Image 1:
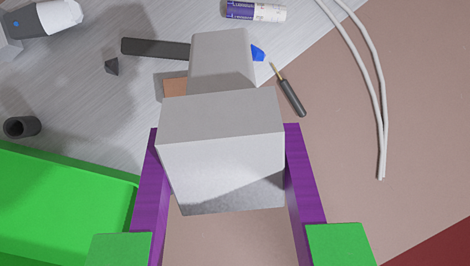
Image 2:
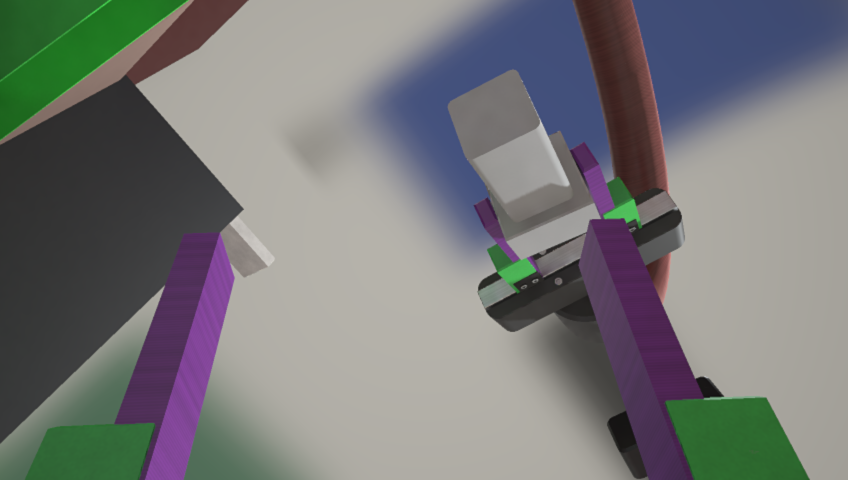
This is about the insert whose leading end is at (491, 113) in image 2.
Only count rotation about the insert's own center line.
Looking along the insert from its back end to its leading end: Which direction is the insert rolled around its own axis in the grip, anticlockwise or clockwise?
anticlockwise

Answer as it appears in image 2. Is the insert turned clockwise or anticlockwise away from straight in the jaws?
clockwise

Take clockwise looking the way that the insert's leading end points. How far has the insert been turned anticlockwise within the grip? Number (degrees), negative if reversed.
5.6

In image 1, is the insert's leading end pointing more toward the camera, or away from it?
away
